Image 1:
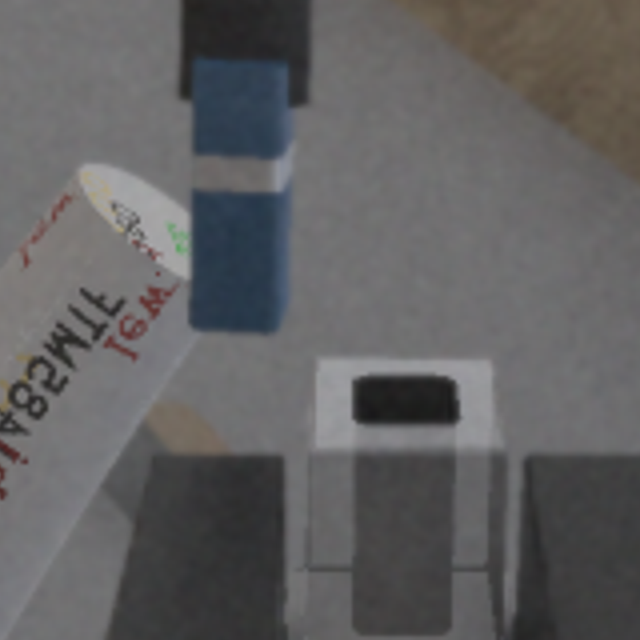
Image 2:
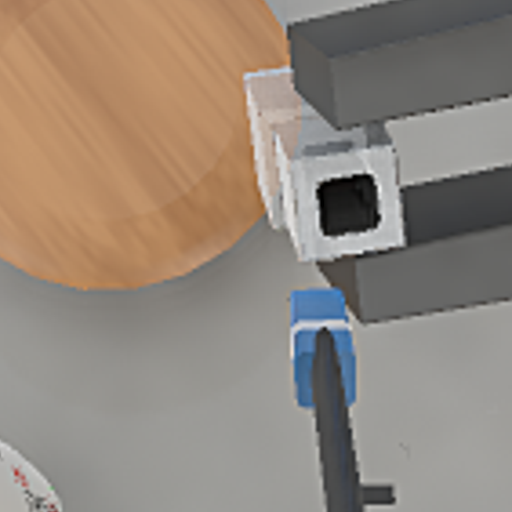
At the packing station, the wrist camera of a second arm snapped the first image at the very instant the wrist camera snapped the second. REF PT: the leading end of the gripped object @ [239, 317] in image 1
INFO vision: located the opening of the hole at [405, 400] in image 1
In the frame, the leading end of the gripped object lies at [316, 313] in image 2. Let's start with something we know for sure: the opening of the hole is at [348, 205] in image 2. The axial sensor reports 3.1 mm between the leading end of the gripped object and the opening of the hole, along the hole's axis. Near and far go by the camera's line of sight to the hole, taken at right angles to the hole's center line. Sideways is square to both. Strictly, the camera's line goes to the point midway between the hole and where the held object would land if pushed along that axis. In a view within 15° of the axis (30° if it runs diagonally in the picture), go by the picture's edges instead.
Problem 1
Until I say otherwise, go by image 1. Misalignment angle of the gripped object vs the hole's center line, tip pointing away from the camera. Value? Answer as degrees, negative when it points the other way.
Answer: -4
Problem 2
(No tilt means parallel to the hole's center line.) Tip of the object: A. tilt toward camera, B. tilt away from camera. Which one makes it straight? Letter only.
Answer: B
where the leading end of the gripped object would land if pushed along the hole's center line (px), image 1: [239, 360]
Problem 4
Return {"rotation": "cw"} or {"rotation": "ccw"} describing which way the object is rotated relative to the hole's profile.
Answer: {"rotation": "cw"}
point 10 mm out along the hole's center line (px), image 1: [408, 252]
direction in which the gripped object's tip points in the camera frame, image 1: [-0.03, 0.99, 0.11]
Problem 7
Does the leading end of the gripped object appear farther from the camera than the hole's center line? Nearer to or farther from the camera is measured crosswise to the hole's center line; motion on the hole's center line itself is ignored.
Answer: yes
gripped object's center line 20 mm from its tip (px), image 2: [327, 389]
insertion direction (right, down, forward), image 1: [-0.02, 0.98, 0.18]
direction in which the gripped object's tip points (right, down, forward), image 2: [-0.07, -0.19, 0.98]
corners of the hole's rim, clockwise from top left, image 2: [317, 183], [372, 174], [379, 227], [324, 236]
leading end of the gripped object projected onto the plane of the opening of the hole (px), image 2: [313, 303]
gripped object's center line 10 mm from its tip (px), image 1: [242, 170]
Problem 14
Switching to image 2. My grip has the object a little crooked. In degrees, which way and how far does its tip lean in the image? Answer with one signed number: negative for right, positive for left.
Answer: -4°
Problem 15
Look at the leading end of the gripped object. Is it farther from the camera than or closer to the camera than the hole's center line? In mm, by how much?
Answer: 9 mm farther
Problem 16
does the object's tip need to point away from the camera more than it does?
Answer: no
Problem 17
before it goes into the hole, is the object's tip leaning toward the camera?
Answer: no
